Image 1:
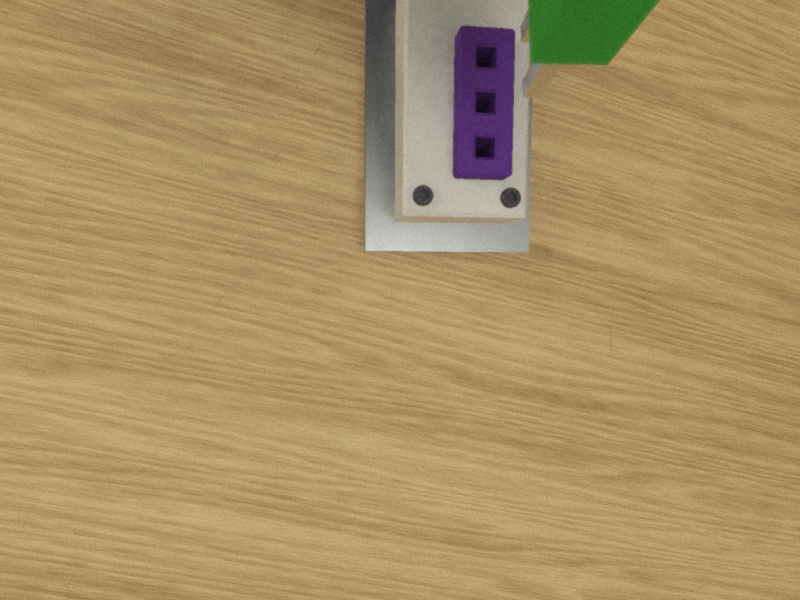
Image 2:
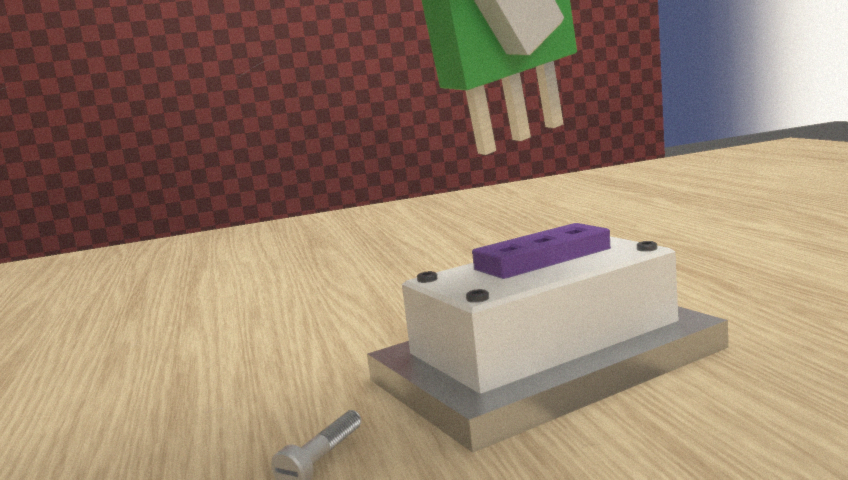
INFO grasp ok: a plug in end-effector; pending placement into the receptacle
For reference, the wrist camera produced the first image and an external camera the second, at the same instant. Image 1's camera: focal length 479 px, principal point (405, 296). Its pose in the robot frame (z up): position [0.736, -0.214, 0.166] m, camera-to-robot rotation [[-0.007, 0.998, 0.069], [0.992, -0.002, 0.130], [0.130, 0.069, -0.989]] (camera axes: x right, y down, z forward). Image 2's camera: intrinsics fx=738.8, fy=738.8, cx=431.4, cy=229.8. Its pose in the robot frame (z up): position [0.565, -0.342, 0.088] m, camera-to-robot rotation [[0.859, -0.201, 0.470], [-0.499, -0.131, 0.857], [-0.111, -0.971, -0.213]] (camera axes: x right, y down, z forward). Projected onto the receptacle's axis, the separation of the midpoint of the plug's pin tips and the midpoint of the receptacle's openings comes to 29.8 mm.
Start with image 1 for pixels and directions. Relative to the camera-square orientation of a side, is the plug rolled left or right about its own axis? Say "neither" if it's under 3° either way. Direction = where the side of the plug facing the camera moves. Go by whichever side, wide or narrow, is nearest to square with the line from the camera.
Right

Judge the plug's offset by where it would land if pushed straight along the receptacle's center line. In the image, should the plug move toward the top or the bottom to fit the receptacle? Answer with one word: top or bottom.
bottom

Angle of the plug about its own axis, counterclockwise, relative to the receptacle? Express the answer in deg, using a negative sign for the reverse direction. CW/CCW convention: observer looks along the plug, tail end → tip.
0

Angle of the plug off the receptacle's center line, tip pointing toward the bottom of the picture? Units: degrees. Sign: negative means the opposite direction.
10

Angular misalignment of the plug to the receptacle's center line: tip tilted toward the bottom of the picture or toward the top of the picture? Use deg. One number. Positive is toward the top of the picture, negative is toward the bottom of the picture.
-10

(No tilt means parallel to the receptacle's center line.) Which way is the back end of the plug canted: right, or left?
It's canted left.

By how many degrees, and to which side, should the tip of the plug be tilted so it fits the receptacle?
5° to the left
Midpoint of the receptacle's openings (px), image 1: (486, 101)
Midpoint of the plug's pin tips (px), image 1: (529, 34)
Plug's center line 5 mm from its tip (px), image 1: (536, 18)
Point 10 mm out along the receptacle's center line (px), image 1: (498, 88)
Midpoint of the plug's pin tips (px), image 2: (521, 138)
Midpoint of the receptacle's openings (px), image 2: (541, 238)
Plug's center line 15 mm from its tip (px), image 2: (512, 85)
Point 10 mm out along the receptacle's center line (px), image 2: (538, 205)
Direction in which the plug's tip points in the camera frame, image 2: [0.21, 0.91, 0.36]
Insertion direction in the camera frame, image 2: [0.11, 0.97, 0.21]
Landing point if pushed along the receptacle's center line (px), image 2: (530, 241)
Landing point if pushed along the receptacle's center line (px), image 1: (486, 86)

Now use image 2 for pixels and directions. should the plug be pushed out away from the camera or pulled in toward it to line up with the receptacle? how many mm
pushed out away from the camera, 3 mm

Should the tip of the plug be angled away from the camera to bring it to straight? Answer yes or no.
no

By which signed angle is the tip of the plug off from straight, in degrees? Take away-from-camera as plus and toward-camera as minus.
+10°
